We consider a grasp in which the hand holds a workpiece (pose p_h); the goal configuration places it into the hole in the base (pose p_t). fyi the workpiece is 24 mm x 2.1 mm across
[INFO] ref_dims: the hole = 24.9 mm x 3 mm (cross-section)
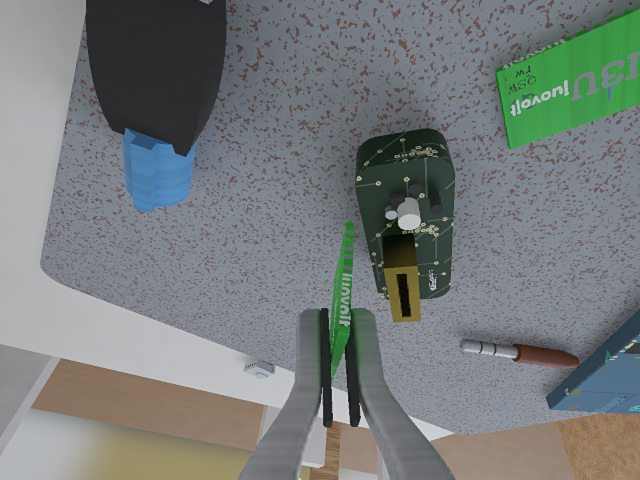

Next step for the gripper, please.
Turn the workpiece 20° counterclockwise, as seen from its tail end. Move the workpiece 17.9 mm right and 25.6 mm away from the camera. Then push it straight in.
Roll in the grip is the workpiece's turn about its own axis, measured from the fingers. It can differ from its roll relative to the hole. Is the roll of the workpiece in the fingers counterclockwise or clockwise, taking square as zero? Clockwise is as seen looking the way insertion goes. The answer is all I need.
clockwise
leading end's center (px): (343, 252)
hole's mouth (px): (404, 297)
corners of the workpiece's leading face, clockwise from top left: (346, 220), (354, 222), (341, 278), (334, 277)
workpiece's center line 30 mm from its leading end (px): (336, 351)
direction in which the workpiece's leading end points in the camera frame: [0.09, -0.74, 0.67]
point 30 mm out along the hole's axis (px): (411, 388)
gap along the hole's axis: 2.4 mm
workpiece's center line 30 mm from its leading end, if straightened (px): (337, 352)
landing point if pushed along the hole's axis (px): (344, 246)
